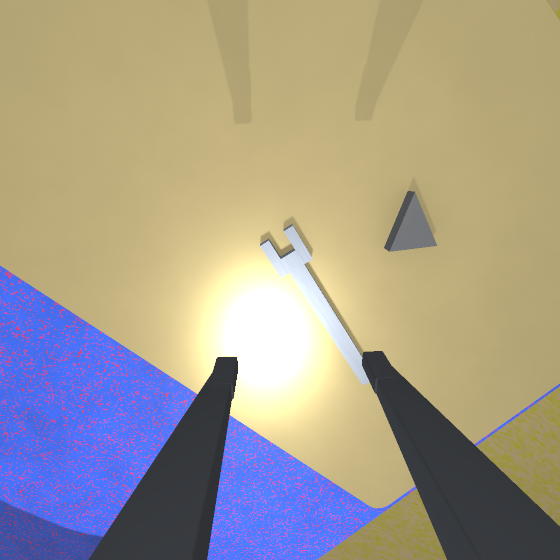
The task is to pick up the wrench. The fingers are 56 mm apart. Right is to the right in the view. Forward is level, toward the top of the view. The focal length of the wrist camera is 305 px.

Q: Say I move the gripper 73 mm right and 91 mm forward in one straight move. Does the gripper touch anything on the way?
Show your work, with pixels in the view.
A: Path of the gripper's tip: [300, 361] to [510, 139]
Height above the table: 129 mm to 129 mm
Nothing is in the way.
Answer: No.

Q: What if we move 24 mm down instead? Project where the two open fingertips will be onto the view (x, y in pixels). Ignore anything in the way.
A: [242, 336] and [349, 332]

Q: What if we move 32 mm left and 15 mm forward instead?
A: [162, 334] and [291, 329]

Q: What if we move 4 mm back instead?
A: [238, 371] and [361, 366]

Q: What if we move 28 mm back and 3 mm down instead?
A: [241, 406] and [355, 402]
